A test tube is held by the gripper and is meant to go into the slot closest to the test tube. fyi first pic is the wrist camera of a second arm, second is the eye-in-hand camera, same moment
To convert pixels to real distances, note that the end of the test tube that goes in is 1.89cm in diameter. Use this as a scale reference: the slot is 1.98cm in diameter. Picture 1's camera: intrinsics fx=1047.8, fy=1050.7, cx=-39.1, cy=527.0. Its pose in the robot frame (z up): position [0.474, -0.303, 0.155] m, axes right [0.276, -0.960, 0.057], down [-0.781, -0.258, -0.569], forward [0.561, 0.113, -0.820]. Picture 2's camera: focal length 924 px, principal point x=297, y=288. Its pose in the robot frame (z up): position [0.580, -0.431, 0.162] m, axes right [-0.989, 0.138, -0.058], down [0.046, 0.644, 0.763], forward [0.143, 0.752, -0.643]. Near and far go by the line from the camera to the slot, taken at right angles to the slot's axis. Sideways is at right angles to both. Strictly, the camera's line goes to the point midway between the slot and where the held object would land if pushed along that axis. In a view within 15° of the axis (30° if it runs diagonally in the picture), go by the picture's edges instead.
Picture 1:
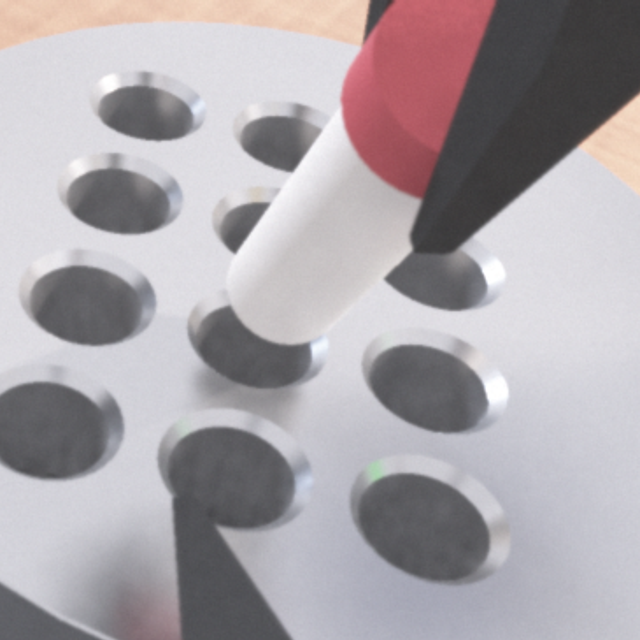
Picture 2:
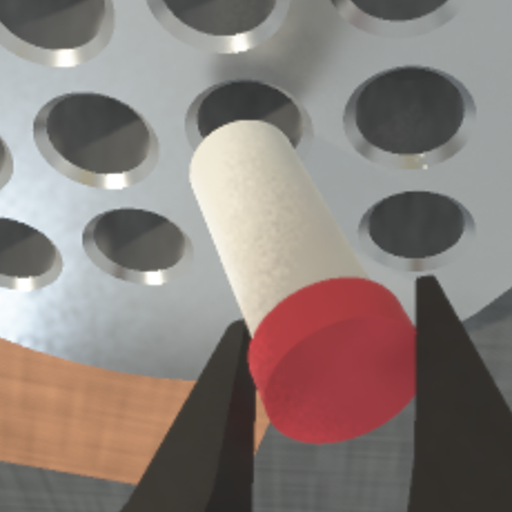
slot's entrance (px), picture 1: x=257, y=336
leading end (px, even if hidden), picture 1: x=283, y=291
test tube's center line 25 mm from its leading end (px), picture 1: x=350, y=213
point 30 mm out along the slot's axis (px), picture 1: x=317, y=187
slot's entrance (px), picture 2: x=249, y=132
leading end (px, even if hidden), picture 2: x=241, y=165
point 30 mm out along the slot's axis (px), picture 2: x=232, y=252
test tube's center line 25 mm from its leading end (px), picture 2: x=281, y=246
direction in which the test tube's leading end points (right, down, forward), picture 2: [-0.29, -0.61, 0.74]
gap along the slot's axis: 10.3 mm
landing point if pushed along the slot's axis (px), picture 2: x=246, y=127
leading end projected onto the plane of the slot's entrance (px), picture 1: x=264, y=337

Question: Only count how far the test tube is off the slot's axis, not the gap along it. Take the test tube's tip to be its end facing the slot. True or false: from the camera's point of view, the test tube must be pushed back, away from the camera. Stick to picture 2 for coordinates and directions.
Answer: True

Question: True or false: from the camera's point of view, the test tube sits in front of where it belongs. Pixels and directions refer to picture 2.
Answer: True

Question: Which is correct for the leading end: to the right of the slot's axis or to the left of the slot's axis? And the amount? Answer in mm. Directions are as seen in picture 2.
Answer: 0.5 mm left

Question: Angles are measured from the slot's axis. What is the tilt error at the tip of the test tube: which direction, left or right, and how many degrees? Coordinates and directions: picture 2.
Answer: Left, 19°

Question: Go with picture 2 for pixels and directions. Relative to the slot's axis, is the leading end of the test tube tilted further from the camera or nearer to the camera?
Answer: further

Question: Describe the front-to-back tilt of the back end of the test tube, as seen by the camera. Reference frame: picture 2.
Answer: Leaning toward the camera
